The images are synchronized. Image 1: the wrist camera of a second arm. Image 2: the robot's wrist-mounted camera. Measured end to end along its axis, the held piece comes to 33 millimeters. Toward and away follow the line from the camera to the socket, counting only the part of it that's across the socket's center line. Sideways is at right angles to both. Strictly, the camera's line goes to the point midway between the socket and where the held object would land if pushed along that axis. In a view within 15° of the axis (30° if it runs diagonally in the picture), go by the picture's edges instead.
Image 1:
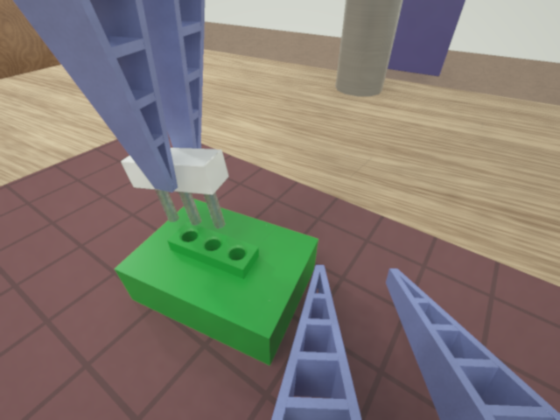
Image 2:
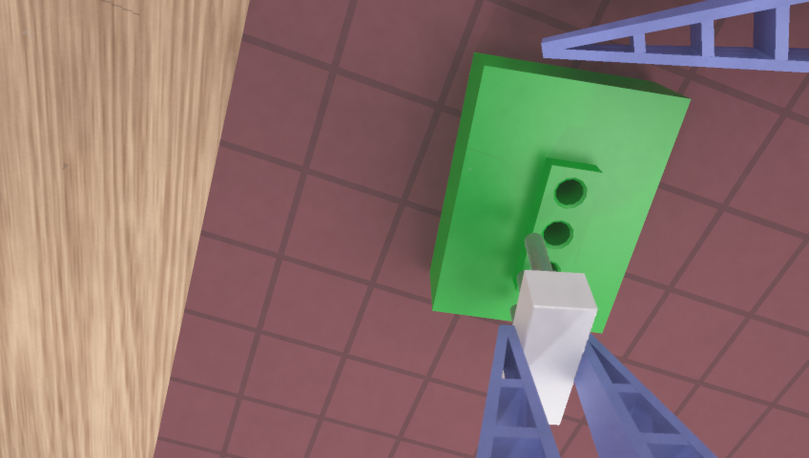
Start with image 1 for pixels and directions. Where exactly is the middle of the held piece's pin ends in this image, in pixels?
(196, 222)

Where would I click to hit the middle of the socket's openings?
(212, 243)

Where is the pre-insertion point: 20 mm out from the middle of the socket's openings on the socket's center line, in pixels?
(204, 207)

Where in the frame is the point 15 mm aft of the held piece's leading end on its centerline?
(185, 194)

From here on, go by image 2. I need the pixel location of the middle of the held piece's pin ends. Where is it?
(525, 276)

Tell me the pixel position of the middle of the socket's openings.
(557, 235)

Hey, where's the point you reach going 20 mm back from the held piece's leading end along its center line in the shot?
(538, 330)

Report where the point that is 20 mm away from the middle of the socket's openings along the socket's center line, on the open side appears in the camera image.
(578, 273)

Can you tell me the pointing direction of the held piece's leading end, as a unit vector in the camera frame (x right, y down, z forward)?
[0.04, -0.56, 0.83]

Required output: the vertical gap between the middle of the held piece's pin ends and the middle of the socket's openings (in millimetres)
2.7

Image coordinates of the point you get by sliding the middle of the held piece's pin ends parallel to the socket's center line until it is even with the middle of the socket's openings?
(523, 271)

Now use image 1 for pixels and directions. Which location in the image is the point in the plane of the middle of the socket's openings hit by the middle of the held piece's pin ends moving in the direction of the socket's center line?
(197, 226)

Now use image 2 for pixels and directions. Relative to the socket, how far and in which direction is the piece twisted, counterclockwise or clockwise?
It's twisted 6° counterclockwise.

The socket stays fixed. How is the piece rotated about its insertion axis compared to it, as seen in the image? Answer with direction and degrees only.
counterclockwise 6 degrees

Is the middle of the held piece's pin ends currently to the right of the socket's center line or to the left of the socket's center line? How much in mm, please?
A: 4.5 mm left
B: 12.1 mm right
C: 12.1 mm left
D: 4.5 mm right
C

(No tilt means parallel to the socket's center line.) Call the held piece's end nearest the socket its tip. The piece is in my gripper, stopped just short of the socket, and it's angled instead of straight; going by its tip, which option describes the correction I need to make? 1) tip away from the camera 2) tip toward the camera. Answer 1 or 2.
1

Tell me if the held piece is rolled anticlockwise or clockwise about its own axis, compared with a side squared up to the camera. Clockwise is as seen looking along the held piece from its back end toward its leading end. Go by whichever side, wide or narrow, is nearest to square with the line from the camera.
Clockwise

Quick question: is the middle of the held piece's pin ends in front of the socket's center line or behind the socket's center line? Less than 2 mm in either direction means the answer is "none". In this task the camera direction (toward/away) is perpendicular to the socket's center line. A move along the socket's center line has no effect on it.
Behind

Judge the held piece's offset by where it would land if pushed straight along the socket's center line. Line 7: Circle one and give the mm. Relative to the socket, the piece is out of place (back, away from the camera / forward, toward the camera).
Back, away from the camera, 6.3 mm

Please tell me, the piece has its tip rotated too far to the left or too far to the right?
Too far to the right.

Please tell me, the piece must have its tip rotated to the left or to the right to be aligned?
To the left.
